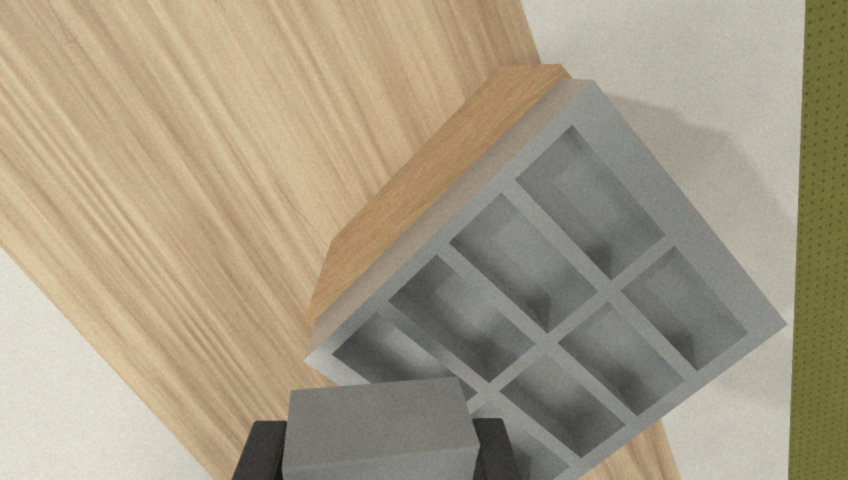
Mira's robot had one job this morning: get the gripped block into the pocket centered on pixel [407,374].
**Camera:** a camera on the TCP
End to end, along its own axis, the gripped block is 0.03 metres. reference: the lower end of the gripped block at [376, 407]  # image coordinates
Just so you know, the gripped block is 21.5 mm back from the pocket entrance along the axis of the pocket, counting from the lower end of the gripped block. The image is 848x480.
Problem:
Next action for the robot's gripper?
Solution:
Tilt the gripped block's tail end 6° to the left and 7° toward the viewer, pivoting on its leading end. Roll it 42° clockwise, as seen from its tail end. Move the gripped block 12 mm to the right and 3 mm away from the viewer. Then slide it straight in.
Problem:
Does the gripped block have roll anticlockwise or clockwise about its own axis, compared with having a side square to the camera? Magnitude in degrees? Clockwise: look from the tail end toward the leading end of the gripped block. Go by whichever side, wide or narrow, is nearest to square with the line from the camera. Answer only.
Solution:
5° clockwise
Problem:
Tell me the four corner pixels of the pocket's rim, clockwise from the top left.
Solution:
[331, 354], [376, 311], [478, 392], [434, 429]
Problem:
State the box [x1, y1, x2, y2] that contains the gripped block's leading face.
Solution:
[293, 376, 454, 437]
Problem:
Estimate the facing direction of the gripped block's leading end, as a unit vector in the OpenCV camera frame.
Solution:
[-0.18, -0.47, 0.87]
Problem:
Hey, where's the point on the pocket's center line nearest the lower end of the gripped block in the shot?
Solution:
[409, 412]
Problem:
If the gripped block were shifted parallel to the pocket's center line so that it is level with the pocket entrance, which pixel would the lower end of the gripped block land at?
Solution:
[377, 369]
